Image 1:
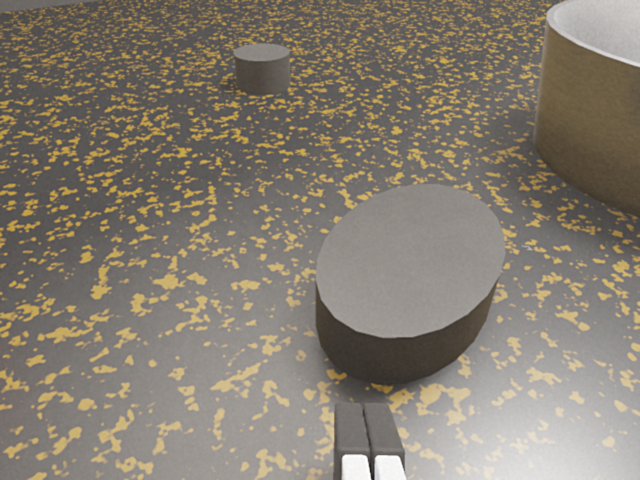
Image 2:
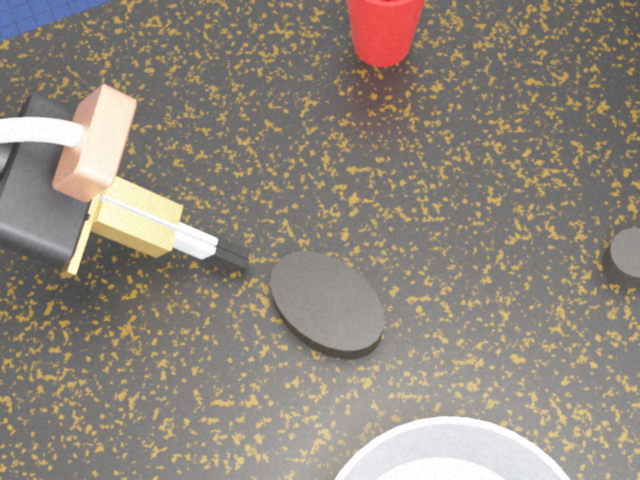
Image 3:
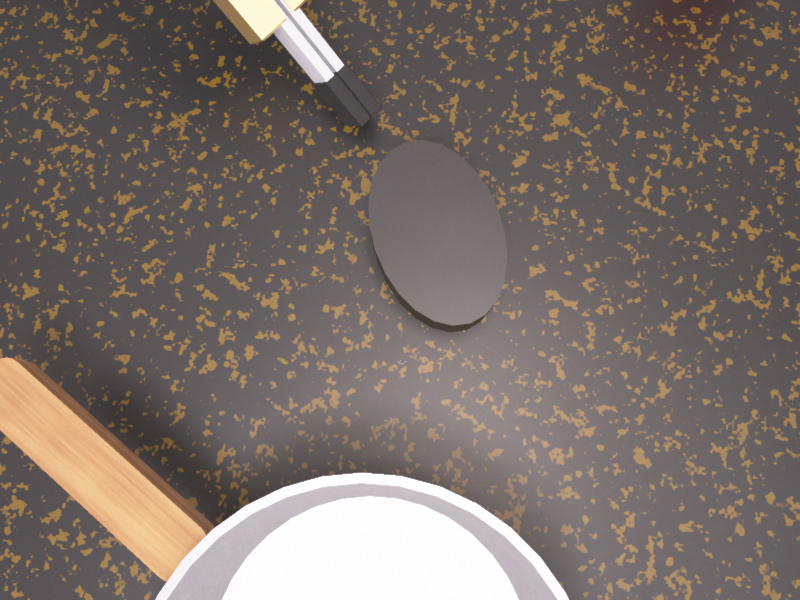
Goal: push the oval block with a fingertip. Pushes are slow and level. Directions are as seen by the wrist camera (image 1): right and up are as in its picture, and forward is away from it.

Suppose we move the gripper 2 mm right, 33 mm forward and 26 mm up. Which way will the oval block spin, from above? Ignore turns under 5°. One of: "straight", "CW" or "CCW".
CW

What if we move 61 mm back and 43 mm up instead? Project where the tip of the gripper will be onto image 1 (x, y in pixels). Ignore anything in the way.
(398, 302)

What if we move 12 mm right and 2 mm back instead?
(412, 448)

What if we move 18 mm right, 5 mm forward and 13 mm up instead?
(428, 384)
